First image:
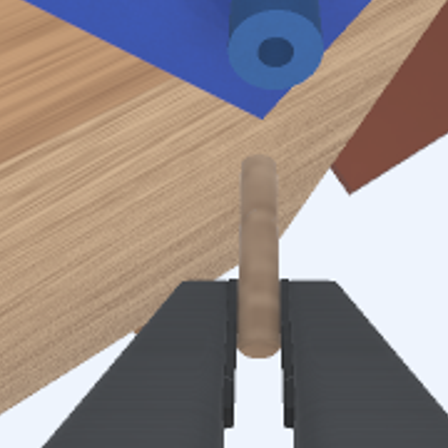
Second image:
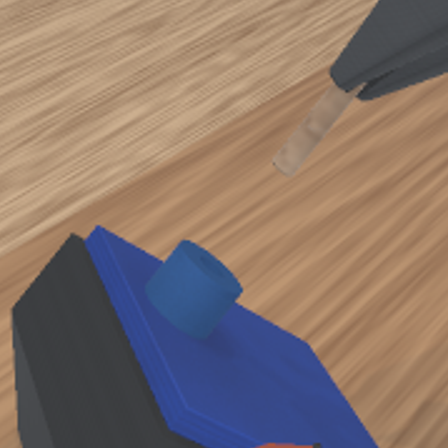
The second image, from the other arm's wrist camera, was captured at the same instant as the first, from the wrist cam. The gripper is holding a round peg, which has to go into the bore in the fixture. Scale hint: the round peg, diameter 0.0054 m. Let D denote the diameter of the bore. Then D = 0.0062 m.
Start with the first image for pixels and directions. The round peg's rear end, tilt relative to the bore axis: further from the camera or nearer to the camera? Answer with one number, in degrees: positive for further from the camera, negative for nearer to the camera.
0.0
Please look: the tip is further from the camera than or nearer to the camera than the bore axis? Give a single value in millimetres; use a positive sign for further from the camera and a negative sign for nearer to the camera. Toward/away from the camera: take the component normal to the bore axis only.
2.2
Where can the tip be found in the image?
(258, 163)
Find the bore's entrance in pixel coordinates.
(275, 52)
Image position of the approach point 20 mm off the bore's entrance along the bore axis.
(277, 136)
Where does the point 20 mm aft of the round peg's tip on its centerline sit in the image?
(258, 277)
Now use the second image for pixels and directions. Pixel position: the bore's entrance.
(211, 266)
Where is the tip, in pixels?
(280, 170)
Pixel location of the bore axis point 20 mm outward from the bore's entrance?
(273, 189)
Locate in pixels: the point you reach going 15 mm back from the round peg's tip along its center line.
(325, 113)
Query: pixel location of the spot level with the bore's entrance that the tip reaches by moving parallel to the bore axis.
(209, 259)
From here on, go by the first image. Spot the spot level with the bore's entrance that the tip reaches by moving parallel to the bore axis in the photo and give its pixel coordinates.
(258, 63)
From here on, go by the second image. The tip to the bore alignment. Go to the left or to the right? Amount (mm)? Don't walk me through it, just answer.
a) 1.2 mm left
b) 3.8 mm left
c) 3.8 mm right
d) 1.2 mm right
d
